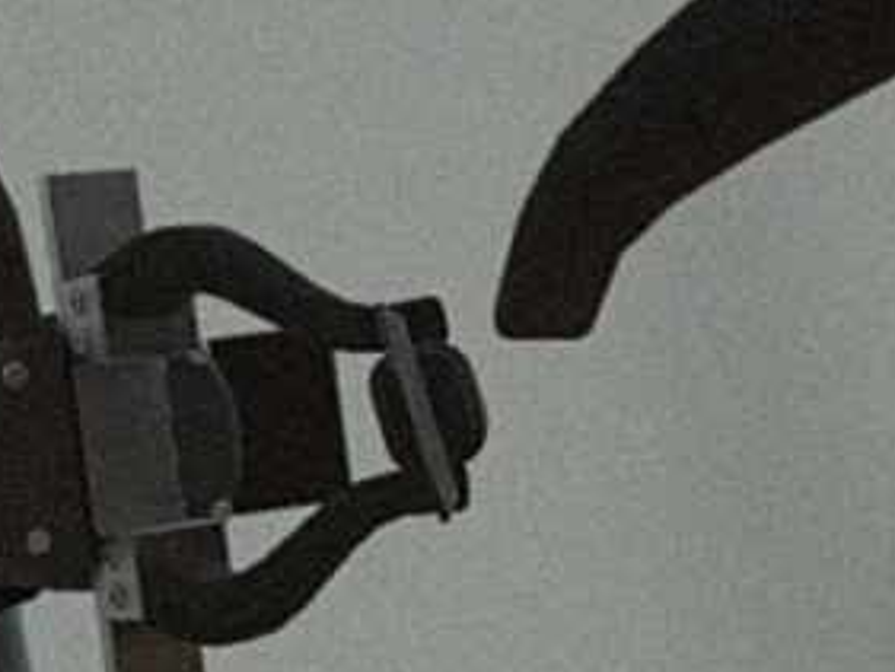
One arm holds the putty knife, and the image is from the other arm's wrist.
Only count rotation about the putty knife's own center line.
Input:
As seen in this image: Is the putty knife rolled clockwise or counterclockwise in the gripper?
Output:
counterclockwise
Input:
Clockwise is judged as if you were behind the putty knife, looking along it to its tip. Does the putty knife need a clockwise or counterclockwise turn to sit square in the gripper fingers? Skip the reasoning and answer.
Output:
counterclockwise
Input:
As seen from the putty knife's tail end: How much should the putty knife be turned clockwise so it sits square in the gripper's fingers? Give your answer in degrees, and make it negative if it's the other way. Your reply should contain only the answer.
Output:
-10
